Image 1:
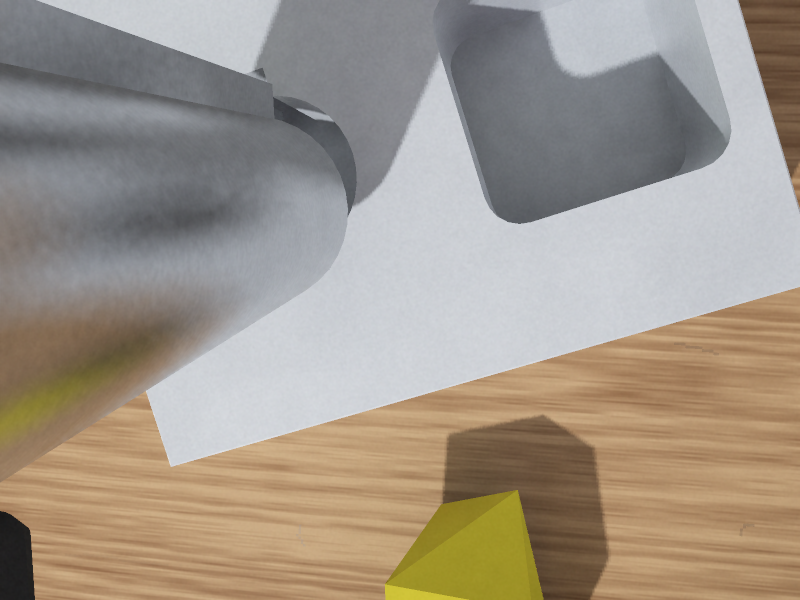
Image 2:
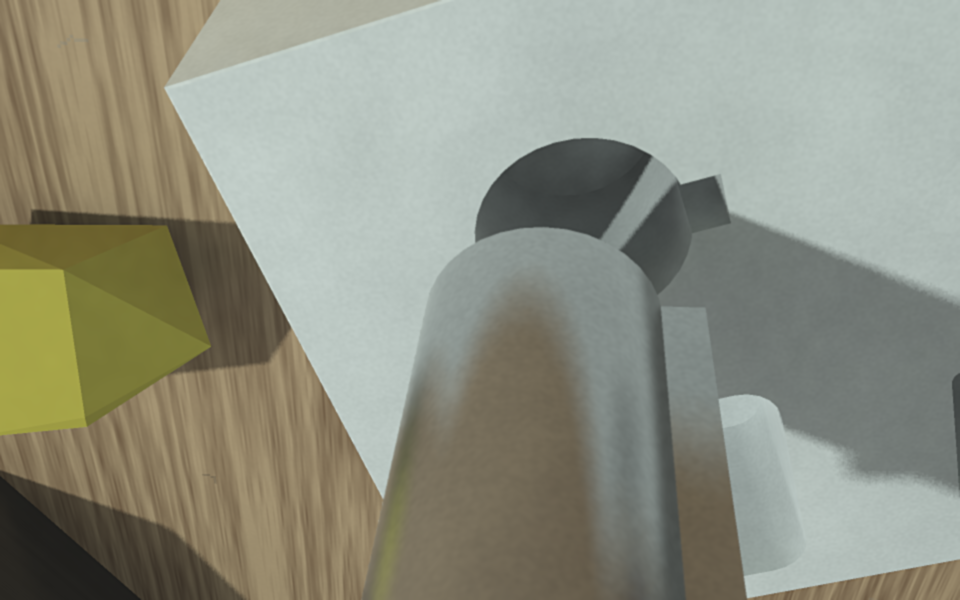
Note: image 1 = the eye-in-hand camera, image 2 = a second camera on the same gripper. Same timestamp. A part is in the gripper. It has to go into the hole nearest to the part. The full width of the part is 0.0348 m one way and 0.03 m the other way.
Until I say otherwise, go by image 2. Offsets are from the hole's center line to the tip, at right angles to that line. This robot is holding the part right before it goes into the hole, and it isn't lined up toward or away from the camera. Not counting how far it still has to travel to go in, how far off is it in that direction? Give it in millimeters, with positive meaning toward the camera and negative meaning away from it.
-1 mm
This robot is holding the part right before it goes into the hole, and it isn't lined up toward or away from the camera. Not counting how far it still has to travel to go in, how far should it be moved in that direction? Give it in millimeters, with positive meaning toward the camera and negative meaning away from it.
+1 mm
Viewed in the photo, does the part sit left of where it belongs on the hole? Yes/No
Yes
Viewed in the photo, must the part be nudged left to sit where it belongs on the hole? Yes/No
No
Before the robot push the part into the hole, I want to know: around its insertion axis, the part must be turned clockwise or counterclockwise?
Counterclockwise
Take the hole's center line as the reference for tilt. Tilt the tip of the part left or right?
Left
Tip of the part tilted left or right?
Right
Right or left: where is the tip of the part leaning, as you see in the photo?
right
